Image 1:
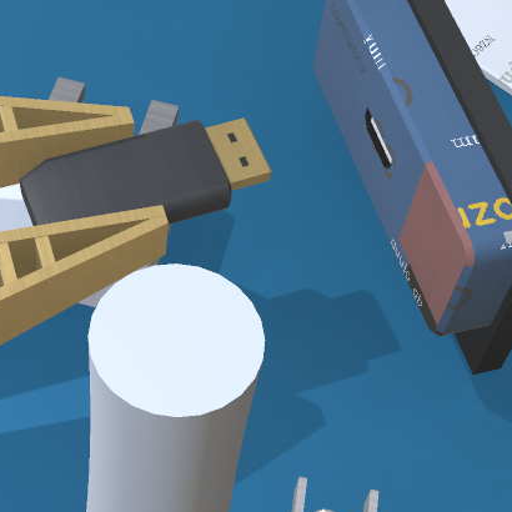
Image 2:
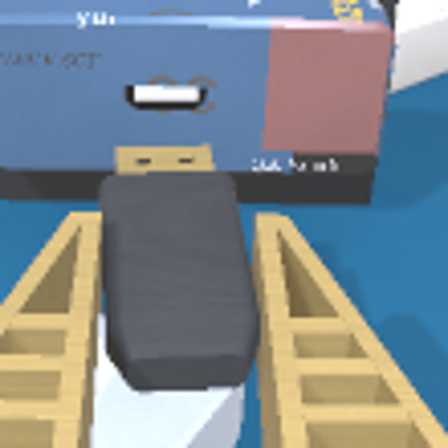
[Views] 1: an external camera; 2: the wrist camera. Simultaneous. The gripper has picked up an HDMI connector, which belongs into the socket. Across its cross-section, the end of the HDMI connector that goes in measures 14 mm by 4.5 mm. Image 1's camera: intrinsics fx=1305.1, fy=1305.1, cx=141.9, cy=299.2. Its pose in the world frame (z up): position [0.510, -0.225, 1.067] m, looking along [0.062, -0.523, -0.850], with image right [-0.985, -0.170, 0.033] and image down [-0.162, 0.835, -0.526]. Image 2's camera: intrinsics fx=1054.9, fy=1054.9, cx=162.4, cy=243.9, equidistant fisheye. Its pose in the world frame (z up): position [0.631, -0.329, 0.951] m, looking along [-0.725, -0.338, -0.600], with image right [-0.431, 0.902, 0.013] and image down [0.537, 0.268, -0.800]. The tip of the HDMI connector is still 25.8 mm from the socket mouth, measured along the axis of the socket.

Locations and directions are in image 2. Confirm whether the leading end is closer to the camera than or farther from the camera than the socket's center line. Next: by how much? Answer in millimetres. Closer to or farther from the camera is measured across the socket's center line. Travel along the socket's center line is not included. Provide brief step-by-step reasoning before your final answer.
Image 2: leading end at (162, 158), socket at (165, 98)
Image 1: leading end at (257, 151), socket at (377, 140)
Let g be the gap along the axis, d the offset away from image 2's camera, and s the offset to the right in image 2
s ≈ -0.3 mm
In image 2 it looks 9.0 mm out along the axis: 0.48 g + 0.88 d = 9.0
In image 1 it looks 23.0 mm out along the axis: 0.93 g + 0.29 d - 0.21 s = 23.0
Solving: g = 25.9 mm, d = -3.9 mm
Answer: Closer, 3.9 mm
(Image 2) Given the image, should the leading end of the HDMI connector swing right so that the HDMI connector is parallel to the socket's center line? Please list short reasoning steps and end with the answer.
Leading end at (162, 158)
30 mm back along its center line: (177, 285)
If it were straight, that would be at (160, 283)
The difference has a component of 16.6 px right
At about 7.8 px/mm, that's 16.6 / 7.8 = 2.1 mm
Its back end leans asin(2.1 / 30) = 4° that way, so its leading end points left
Answer: Yes
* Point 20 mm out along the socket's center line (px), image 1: (283, 159)
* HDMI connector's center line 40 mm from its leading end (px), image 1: (62, 203)
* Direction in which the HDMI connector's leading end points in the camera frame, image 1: [0.94, -0.27, 0.19]
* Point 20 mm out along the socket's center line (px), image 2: (164, 159)
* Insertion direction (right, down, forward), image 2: [0.01, -0.60, 0.80]
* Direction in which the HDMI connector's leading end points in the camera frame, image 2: [-0.06, -0.61, 0.79]
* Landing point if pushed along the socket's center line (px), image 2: (164, 78)
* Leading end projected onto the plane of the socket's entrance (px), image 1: (380, 126)
